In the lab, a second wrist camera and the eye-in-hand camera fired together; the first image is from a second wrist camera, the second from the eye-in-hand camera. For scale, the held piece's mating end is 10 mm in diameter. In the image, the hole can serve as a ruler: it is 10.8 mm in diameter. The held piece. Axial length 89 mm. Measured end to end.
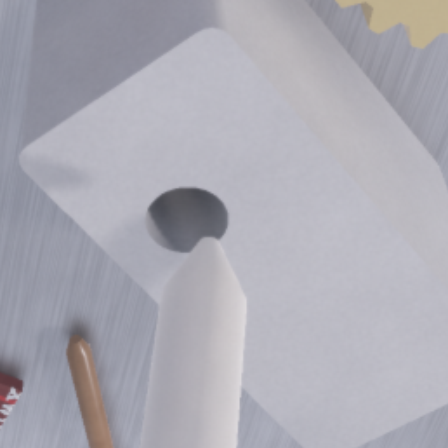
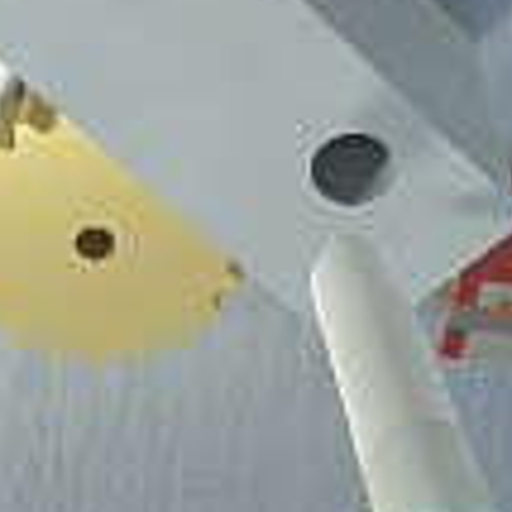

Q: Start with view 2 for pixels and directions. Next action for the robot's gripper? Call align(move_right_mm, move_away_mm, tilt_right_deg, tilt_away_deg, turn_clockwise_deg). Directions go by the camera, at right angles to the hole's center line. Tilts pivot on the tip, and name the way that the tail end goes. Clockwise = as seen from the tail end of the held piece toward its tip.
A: align(2.2, -3.8, -7, 8, 0)
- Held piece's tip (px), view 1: (209, 243)
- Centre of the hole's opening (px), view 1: (186, 220)
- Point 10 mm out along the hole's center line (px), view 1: (190, 270)
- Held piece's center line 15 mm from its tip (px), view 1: (199, 341)
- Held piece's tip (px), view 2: (340, 241)
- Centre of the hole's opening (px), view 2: (353, 169)
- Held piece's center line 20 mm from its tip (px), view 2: (370, 327)
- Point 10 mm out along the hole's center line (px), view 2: (357, 216)
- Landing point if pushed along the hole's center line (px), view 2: (337, 196)
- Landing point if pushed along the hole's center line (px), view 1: (204, 197)
